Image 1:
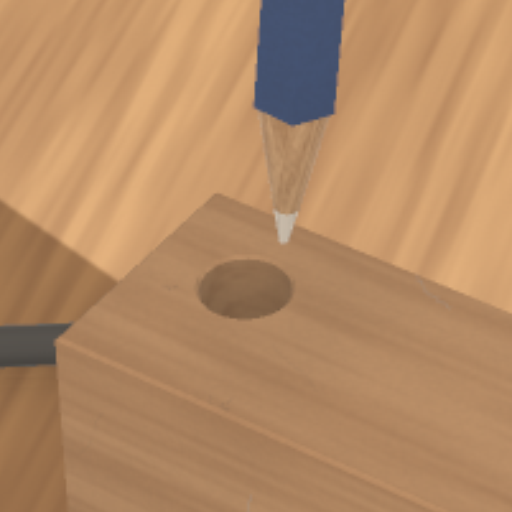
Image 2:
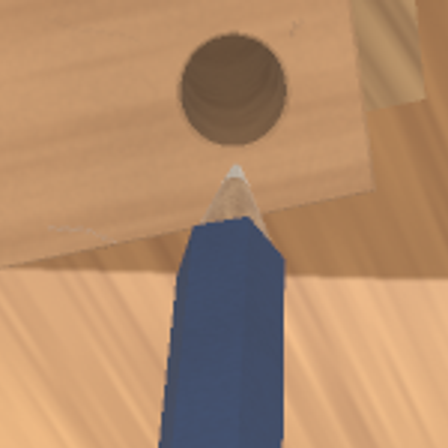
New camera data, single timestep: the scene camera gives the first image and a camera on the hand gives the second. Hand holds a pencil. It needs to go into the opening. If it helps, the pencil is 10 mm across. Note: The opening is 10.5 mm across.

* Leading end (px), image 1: (283, 240)
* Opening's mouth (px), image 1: (245, 286)
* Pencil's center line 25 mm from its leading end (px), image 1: (297, 69)
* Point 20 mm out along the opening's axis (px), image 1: (241, 144)
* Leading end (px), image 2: (236, 169)
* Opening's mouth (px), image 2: (233, 93)
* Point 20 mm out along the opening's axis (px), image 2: (249, 178)
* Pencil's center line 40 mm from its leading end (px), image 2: (224, 370)
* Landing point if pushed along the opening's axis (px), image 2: (234, 157)
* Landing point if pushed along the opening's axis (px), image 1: (284, 260)

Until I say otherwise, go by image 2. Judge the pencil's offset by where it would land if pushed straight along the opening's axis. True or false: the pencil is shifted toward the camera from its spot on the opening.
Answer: False

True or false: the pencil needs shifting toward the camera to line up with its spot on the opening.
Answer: True

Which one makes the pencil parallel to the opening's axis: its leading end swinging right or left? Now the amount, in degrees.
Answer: Left, 6 degrees

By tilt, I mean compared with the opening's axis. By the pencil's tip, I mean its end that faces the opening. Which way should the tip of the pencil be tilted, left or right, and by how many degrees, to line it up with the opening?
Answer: Left, 6 degrees

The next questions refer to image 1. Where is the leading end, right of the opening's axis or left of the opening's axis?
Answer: Right

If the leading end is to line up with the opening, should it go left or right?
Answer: Left

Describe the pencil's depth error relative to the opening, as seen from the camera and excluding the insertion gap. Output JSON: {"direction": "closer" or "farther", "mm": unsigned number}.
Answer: {"direction": "farther", "mm": 4.3}

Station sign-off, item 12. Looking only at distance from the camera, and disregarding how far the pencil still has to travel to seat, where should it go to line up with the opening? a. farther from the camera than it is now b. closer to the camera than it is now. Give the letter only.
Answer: b
